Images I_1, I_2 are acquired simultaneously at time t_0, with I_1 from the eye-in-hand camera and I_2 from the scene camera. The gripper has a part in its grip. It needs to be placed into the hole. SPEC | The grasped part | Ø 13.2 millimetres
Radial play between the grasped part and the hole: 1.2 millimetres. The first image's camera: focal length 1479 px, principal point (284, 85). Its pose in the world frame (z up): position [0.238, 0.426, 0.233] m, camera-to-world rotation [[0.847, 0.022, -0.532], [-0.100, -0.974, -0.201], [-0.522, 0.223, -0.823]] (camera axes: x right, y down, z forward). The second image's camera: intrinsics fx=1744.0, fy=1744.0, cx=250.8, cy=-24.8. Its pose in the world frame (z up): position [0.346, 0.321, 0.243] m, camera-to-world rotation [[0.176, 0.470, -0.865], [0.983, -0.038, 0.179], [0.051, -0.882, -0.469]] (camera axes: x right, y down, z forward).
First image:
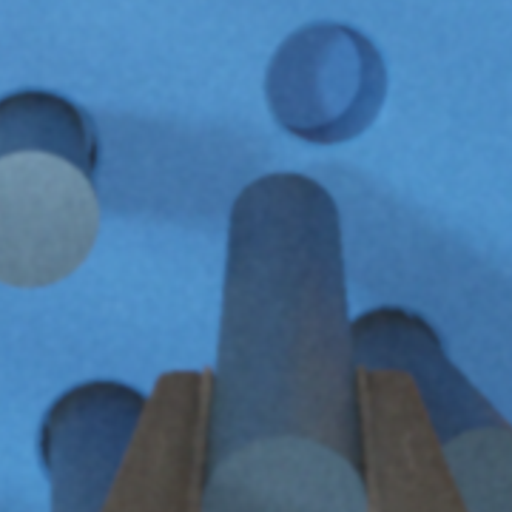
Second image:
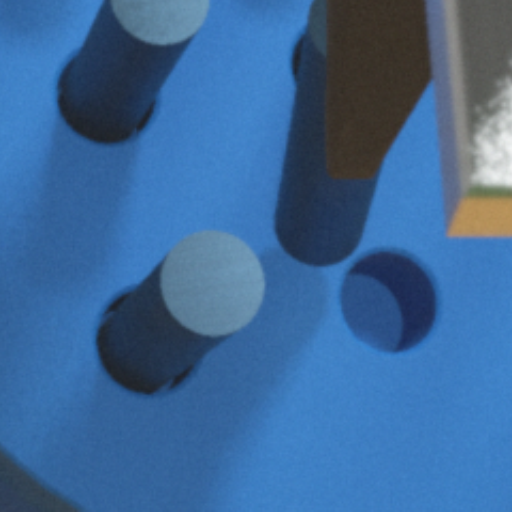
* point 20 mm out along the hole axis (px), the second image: (433, 275)
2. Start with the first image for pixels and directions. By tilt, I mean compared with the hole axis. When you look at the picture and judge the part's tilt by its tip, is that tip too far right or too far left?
The tip is too far right.
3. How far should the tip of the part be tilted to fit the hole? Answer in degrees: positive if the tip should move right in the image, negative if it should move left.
-9°
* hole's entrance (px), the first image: (329, 85)
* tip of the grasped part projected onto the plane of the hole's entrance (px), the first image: (268, 204)
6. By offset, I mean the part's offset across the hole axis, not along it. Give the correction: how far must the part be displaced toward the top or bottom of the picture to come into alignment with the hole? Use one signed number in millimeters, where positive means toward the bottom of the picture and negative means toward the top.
-15 mm
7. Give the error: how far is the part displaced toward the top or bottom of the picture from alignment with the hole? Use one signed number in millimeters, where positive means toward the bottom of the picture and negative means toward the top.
+15 mm
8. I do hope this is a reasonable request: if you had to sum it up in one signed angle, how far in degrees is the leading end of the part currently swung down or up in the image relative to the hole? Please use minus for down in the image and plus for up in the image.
+11°
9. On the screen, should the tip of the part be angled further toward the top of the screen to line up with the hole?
No
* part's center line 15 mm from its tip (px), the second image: (328, 182)
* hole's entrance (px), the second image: (390, 301)
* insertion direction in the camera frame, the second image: [-0.24, 0.35, 0.90]
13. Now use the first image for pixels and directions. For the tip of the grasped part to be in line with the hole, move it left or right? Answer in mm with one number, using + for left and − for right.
-8
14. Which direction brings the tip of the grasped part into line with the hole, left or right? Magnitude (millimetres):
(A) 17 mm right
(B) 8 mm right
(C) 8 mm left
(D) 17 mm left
B
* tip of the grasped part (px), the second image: (318, 224)
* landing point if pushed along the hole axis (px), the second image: (295, 243)
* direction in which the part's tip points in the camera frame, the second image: [-0.05, 0.51, 0.86]
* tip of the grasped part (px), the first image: (284, 224)
